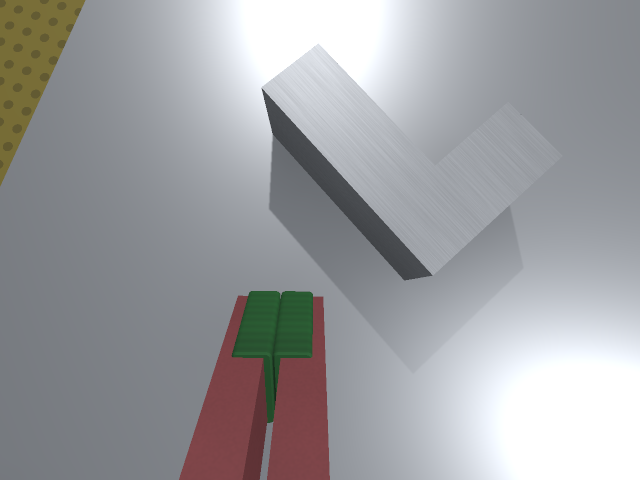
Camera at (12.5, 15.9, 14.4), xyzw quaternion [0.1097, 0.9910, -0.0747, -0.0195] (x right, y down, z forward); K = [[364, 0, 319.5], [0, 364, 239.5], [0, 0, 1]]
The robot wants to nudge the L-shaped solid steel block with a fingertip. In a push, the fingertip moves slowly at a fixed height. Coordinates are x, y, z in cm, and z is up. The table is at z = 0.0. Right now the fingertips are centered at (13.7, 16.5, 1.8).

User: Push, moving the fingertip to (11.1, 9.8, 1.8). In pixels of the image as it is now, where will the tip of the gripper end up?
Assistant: (312, 125)

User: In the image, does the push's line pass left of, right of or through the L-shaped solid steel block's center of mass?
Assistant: Left of it

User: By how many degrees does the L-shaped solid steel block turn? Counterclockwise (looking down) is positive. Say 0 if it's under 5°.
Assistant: -28
